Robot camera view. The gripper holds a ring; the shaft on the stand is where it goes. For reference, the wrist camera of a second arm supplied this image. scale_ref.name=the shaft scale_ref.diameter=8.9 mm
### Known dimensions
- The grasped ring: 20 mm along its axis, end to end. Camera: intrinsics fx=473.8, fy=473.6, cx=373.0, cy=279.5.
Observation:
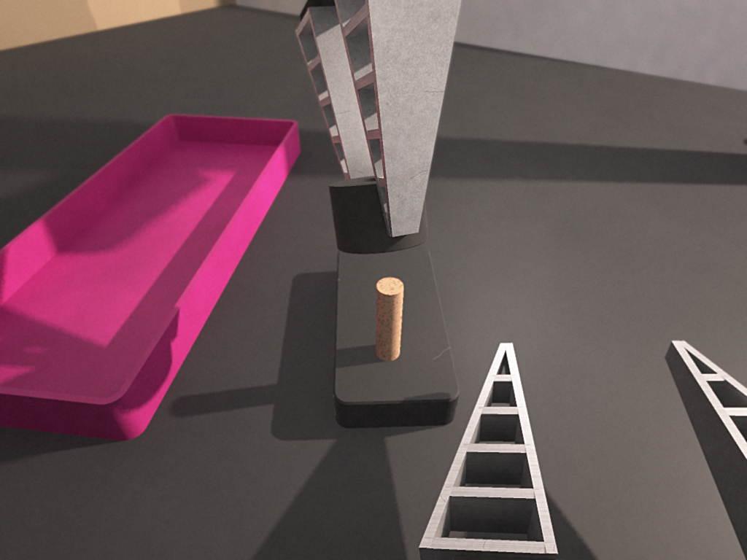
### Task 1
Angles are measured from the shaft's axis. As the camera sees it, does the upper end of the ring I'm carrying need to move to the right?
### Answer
Yes
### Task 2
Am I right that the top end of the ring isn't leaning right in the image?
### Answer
Yes
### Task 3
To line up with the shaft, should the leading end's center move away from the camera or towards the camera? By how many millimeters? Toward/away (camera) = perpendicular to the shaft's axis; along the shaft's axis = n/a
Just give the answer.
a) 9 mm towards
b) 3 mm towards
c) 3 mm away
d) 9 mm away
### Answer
b
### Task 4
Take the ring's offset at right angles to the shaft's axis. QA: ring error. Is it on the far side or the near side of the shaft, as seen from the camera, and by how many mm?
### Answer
Far side, 3 mm
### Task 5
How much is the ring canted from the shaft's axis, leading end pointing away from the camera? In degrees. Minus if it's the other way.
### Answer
-22.7
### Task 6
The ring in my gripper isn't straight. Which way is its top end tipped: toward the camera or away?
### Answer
Away from the camera.
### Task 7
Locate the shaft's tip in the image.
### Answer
x=390, y=286
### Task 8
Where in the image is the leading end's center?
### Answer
x=382, y=242
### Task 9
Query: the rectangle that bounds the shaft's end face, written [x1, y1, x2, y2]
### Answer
[376, 277, 403, 294]
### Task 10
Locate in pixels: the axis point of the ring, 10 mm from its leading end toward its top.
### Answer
x=379, y=210
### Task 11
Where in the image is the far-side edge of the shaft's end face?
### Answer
x=390, y=277
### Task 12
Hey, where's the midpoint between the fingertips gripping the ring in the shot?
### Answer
x=385, y=225
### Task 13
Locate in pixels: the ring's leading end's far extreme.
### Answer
x=385, y=233
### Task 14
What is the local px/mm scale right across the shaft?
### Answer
3.0
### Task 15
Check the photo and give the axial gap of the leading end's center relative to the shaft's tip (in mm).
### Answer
16
